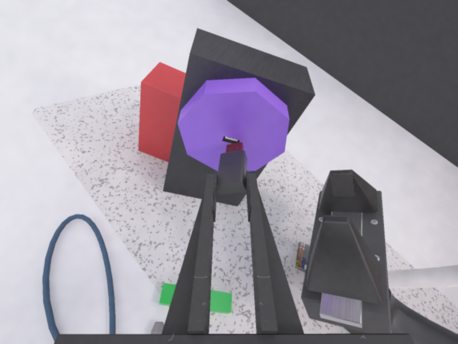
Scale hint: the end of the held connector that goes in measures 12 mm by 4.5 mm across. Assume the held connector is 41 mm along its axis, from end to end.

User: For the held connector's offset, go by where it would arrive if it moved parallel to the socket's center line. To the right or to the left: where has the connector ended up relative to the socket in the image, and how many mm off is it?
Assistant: To the right, 3 mm
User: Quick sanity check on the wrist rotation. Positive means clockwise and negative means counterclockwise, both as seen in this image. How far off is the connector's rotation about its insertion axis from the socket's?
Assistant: -35°
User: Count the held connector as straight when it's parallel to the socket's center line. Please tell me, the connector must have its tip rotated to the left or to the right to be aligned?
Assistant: To the left.
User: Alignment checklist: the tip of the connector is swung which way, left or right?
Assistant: right
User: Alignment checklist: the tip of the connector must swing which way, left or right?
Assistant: left
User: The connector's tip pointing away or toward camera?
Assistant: away
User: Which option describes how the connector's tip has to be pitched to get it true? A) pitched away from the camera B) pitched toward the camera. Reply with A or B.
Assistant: B
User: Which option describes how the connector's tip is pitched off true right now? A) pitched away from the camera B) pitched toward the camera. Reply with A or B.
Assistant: A
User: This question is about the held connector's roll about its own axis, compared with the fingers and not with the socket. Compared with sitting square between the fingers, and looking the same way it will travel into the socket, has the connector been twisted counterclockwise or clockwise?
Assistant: counterclockwise
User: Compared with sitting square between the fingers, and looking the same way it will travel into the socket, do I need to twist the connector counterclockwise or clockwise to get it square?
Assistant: clockwise
